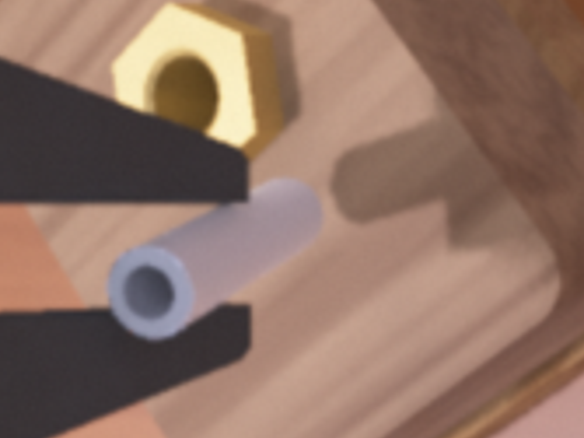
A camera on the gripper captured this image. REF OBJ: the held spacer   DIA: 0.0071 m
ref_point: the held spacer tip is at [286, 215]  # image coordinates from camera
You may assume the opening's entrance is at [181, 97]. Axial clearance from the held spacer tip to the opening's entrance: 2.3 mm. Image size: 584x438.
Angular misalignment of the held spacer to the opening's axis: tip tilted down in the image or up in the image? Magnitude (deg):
Up, 6°

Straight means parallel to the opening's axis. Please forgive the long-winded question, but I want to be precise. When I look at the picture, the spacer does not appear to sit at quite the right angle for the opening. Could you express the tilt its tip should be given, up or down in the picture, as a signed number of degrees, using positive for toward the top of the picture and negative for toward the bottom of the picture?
-6°

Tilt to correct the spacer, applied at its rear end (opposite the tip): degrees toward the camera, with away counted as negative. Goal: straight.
-14°

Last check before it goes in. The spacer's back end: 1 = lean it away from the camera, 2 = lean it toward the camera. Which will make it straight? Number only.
1

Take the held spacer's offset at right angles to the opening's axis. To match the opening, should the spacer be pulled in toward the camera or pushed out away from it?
Pushed out

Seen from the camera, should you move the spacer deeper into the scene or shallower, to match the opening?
Deeper

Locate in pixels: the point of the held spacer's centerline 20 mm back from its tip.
[206, 260]

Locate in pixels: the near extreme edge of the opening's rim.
[215, 92]

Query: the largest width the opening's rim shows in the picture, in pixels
85 px

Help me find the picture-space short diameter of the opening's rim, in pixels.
67 px

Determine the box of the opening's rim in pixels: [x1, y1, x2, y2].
[148, 54, 215, 139]

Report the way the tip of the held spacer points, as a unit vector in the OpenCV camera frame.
[0.45, -0.22, 0.86]

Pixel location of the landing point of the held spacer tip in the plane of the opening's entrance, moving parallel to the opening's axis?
[300, 213]

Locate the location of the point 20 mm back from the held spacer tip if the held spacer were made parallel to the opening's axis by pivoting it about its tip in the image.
[151, 238]
